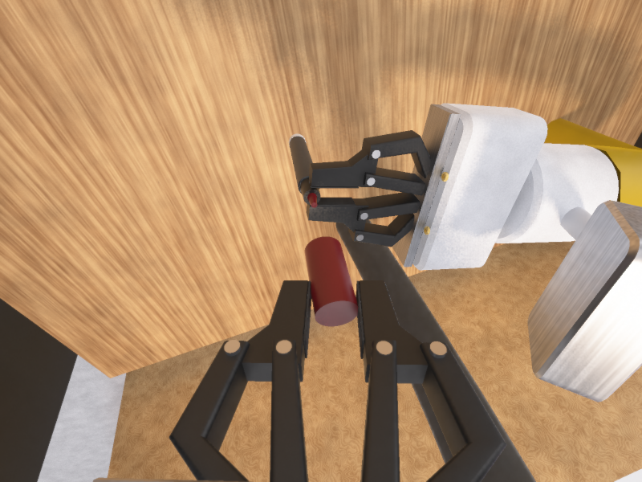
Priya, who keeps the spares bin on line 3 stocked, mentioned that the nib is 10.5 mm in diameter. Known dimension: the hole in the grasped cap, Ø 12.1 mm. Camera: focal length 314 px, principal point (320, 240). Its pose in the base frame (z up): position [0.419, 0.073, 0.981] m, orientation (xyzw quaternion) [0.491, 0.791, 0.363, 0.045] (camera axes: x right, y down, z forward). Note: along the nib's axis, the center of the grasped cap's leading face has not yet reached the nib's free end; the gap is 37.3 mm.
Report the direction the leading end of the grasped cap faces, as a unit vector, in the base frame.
[-0.13, 0.08, -0.99]
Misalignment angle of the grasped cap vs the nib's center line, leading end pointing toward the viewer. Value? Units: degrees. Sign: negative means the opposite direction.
+9
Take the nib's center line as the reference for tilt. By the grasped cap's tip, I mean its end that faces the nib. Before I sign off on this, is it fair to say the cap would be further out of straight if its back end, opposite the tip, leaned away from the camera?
Yes
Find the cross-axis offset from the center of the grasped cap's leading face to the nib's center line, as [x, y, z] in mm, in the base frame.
[-1.7, 0.3, 0.0]
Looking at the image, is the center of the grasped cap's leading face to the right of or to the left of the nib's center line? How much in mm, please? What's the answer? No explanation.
Left, 1 mm
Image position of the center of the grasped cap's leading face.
(323, 249)
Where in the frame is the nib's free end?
(314, 205)
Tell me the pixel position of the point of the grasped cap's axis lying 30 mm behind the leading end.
(336, 309)
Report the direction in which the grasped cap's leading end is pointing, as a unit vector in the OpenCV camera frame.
[-0.15, -0.69, 0.71]
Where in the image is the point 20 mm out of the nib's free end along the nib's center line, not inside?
(319, 225)
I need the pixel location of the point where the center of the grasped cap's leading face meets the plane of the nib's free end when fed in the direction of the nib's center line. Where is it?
(312, 207)
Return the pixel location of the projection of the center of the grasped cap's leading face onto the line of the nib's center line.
(325, 246)
